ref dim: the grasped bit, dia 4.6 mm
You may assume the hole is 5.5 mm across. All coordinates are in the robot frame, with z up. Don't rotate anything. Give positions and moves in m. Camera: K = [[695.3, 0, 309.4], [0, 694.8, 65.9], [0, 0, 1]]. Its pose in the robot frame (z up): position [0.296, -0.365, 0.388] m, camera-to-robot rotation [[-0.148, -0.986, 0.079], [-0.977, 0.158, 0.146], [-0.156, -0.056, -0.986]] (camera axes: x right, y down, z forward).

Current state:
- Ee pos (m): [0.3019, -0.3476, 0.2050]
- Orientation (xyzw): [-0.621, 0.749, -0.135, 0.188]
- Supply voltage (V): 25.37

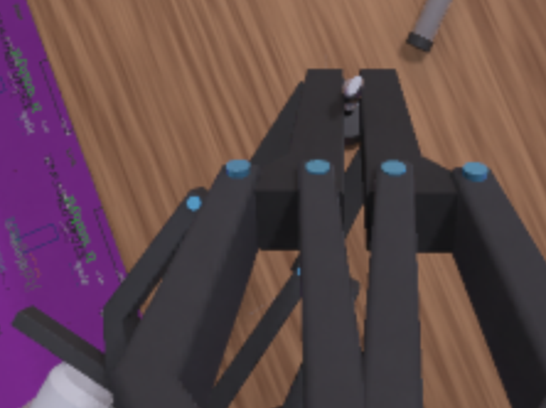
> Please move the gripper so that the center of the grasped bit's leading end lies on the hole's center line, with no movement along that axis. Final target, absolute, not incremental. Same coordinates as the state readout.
[0.3032, -0.3470, 0.2049]
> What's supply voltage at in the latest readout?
25.37 V
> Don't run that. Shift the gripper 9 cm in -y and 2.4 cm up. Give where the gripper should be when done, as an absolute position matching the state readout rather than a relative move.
[0.3019, -0.4376, 0.2290]
